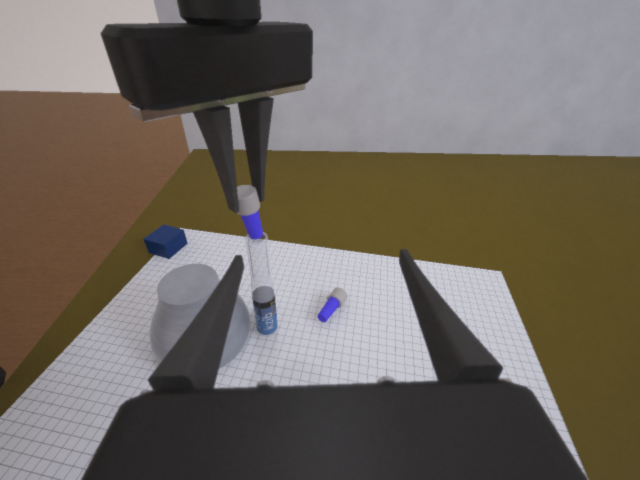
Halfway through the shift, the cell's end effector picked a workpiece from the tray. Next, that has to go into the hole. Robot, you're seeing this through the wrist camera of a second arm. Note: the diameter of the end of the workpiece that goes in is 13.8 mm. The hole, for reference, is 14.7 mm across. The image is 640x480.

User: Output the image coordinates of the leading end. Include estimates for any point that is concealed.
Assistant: [256, 234]
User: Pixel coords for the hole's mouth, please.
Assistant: [256, 237]
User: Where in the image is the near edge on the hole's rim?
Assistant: [257, 242]
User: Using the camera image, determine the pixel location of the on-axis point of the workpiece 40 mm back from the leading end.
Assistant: [244, 195]
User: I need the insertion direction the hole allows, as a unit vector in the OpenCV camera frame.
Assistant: [-0.03, 0.79, 0.61]
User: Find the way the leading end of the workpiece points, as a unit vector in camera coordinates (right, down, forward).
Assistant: [0.08, 0.72, 0.69]
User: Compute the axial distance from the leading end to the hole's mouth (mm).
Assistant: 2.9 mm
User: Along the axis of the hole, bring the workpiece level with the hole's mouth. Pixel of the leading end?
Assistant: [256, 237]
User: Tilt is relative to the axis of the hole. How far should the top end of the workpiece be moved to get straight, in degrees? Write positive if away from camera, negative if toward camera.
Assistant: +4.9°
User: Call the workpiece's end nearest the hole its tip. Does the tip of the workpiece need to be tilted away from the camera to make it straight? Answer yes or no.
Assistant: no
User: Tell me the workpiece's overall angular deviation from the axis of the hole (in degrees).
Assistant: 9.1 degrees
